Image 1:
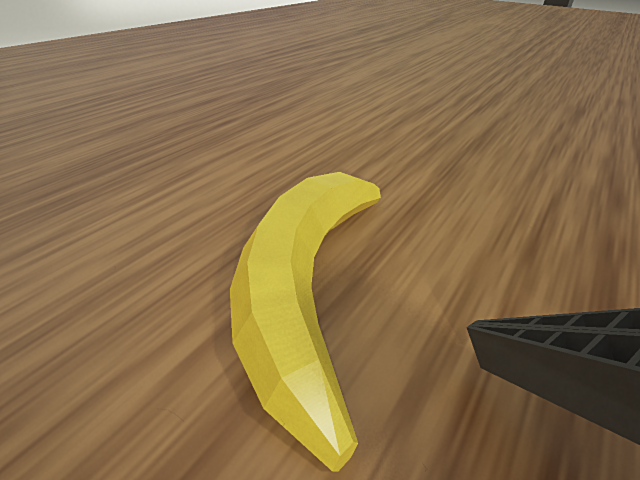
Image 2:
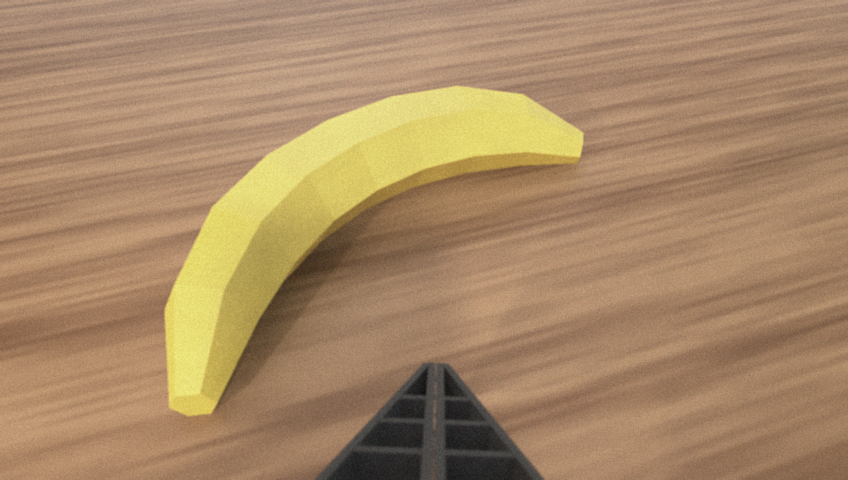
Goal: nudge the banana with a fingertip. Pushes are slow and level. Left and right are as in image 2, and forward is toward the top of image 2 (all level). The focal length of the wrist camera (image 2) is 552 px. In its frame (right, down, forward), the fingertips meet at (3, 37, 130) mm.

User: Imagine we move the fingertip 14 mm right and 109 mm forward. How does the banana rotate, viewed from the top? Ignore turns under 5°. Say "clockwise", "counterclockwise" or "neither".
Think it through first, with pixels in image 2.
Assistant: The push goes from (435, 395) to (469, 128).
In image 2, it goes mostly up.
The center of mass is at (365, 182). Projected to the push's height, it's at (364, 178).
The push's line passes right of the center of mass.
Pushing up, right of the center of mass, turns it counterclockwise.
Answer: counterclockwise

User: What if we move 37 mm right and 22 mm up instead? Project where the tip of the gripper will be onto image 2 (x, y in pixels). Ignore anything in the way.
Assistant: (616, 342)

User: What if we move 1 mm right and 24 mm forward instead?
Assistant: (437, 314)
